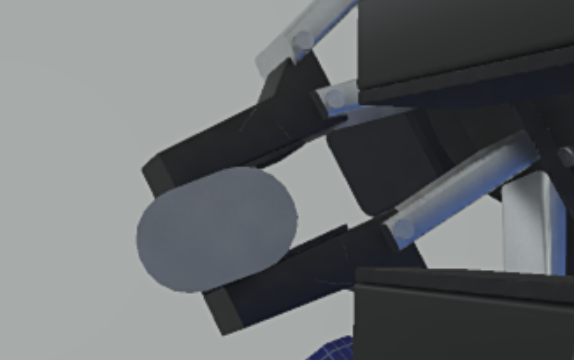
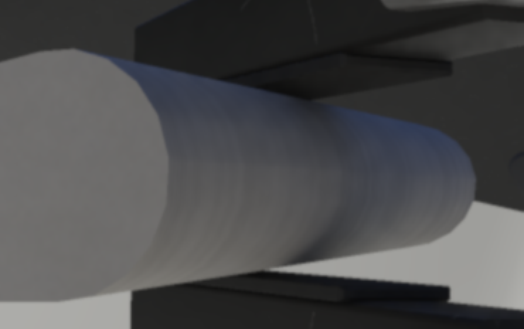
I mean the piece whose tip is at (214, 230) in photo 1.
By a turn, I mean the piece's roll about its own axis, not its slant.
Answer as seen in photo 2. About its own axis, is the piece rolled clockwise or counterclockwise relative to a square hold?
Counterclockwise

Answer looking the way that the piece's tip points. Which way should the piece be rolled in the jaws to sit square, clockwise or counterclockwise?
Clockwise

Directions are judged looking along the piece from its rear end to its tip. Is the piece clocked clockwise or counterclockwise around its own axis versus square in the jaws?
Counterclockwise

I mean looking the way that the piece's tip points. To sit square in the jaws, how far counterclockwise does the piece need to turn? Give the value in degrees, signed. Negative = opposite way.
-5
